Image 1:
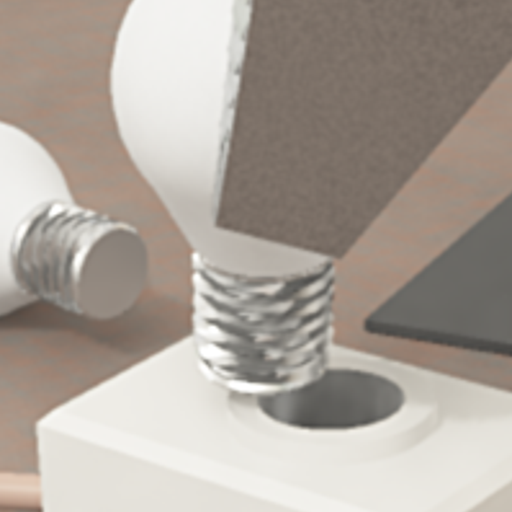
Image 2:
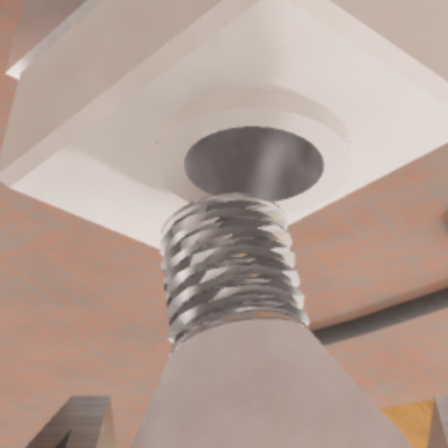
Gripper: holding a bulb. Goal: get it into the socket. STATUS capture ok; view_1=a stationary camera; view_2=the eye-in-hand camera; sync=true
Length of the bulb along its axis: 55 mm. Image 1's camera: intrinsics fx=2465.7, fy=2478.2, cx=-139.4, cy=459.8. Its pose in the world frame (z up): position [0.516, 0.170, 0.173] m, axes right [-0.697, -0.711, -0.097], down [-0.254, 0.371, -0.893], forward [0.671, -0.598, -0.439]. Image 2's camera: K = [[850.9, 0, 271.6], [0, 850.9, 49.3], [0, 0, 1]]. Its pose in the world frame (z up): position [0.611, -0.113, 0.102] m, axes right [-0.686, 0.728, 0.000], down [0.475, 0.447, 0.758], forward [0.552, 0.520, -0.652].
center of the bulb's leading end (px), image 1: (262, 359)
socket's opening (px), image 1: (330, 398)
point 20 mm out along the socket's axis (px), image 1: (328, 244)
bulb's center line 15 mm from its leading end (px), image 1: (264, 253)
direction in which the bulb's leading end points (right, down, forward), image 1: [0.08, 0.81, 0.58]
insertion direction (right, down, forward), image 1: [0.10, 0.89, 0.44]
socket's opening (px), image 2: (254, 167)
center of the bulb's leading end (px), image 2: (223, 226)
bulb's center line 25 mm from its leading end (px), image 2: (252, 422)
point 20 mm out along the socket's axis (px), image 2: (251, 320)
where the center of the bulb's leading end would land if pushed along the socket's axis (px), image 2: (224, 199)
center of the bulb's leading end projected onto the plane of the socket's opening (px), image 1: (262, 389)
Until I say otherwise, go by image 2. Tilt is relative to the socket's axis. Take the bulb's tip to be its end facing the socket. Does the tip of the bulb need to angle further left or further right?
Further right
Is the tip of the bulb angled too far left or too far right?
Too far left
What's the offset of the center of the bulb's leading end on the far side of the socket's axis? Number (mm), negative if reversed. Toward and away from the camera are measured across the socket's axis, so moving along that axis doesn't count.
7.9
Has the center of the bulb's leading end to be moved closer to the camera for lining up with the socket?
yes
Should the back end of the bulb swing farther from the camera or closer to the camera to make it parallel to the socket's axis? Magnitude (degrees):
farther, 2 deg
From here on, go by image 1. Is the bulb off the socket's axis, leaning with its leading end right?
no
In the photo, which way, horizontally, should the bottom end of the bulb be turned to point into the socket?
Right
